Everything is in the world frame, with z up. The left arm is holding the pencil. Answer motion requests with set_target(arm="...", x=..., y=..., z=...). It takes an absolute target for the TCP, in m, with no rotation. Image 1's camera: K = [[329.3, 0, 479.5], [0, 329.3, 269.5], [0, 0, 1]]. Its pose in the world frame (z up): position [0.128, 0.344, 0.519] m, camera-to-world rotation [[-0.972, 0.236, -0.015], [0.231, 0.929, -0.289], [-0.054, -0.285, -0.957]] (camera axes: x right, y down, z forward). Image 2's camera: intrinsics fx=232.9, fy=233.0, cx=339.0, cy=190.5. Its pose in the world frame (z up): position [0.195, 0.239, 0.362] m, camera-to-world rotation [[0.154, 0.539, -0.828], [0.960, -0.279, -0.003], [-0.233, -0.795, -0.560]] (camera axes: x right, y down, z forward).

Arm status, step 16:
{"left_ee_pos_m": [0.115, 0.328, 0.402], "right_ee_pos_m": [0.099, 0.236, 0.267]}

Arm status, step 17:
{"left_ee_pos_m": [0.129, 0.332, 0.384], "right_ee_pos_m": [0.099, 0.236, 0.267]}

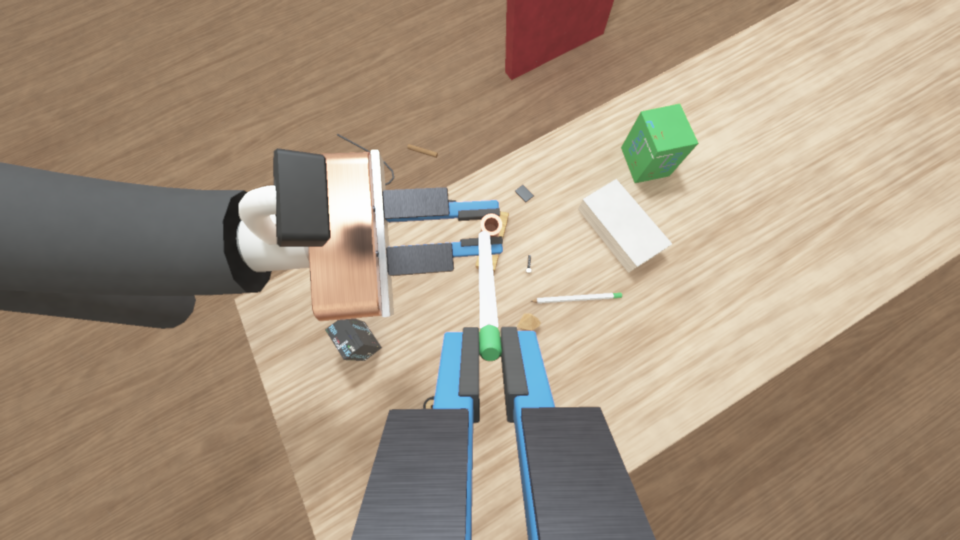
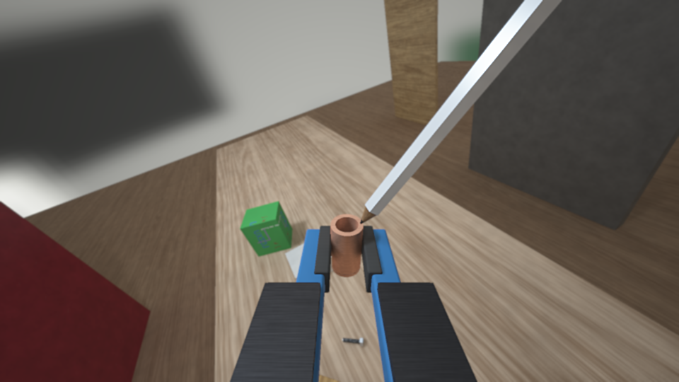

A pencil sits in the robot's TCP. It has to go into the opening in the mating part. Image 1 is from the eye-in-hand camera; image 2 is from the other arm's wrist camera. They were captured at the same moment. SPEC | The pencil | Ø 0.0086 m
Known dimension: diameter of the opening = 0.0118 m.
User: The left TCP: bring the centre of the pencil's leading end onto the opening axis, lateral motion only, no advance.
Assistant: set_target(arm="left", x=0.122, y=0.327, z=0.385)
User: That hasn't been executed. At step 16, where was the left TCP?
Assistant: [0.115, 0.328, 0.402]
